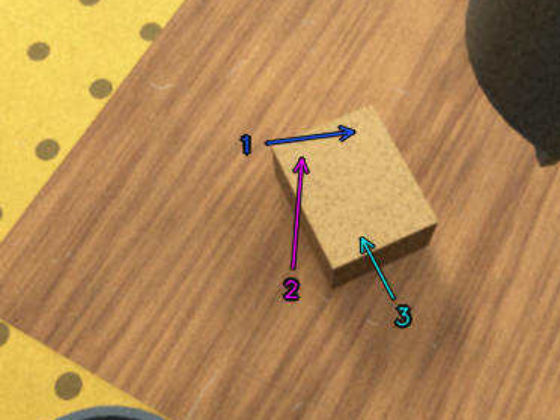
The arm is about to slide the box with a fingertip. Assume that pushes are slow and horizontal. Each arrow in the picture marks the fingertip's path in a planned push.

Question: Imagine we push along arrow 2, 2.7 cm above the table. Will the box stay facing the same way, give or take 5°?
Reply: No.
